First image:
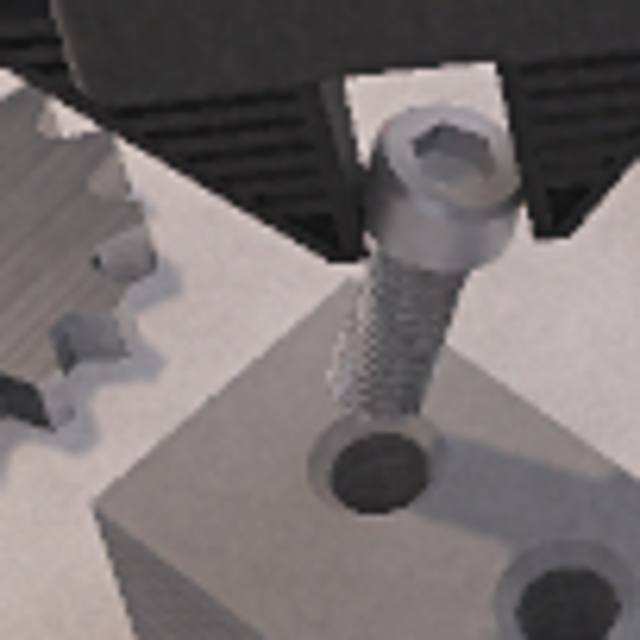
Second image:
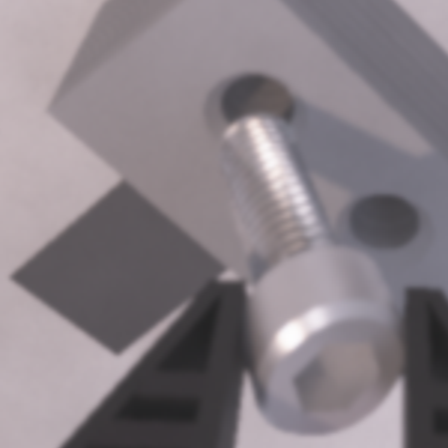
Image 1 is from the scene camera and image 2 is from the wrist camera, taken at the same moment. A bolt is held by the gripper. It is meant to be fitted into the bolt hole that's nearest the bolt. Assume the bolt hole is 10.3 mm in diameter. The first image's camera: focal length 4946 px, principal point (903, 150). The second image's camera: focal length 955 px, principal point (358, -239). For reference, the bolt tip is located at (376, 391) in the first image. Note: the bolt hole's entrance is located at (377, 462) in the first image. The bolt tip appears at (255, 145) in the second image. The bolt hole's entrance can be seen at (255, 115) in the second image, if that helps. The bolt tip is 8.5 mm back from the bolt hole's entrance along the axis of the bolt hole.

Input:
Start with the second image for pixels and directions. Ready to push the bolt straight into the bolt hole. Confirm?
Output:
Not yet. Tilt the bolt's back end 20° left and 7° to the far side, pivoting on its leading end. Move the bolt 1 mm left and 3 mm to the far side. Then guide it straight in.
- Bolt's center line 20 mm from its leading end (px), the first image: (420, 258)
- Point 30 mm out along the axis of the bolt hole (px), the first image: (331, 278)
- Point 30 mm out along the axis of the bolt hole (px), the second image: (215, 305)
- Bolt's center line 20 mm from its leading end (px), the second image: (296, 262)
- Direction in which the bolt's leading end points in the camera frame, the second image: [-0.32, -0.26, 0.91]
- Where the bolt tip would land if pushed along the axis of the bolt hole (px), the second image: (264, 101)
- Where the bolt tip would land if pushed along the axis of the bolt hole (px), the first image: (388, 441)
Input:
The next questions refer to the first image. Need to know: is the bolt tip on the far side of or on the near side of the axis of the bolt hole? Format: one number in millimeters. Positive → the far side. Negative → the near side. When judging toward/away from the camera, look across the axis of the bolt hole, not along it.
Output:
2
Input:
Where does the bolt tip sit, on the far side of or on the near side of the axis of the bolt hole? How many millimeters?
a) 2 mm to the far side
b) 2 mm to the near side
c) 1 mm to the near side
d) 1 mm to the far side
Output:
a
